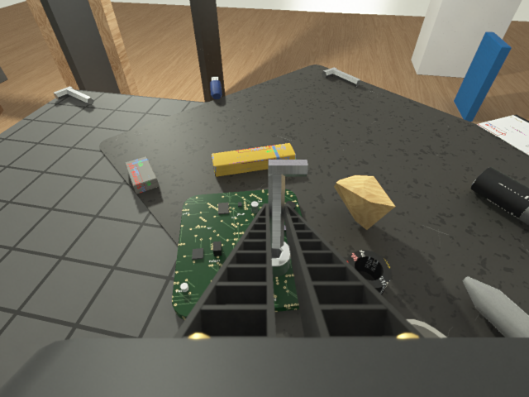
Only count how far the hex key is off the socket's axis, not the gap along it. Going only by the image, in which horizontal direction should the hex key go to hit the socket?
Leftward
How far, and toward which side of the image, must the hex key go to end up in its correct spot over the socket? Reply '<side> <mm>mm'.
left 0.9mm
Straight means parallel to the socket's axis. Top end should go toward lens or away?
toward
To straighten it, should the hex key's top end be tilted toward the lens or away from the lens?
Toward the lens, 27 degrees.
